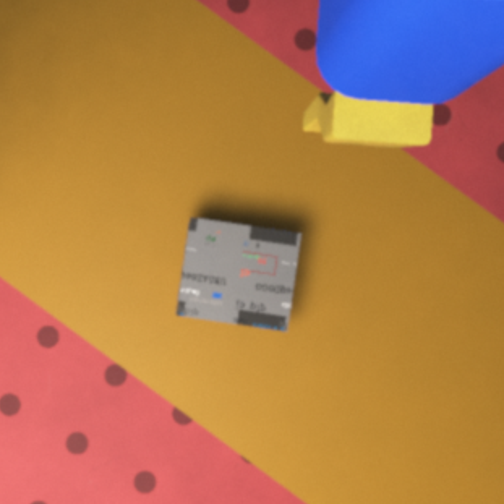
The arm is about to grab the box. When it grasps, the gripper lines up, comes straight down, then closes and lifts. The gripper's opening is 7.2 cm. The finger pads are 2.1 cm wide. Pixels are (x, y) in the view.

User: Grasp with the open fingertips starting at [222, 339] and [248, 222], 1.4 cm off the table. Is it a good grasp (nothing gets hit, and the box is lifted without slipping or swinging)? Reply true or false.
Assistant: true
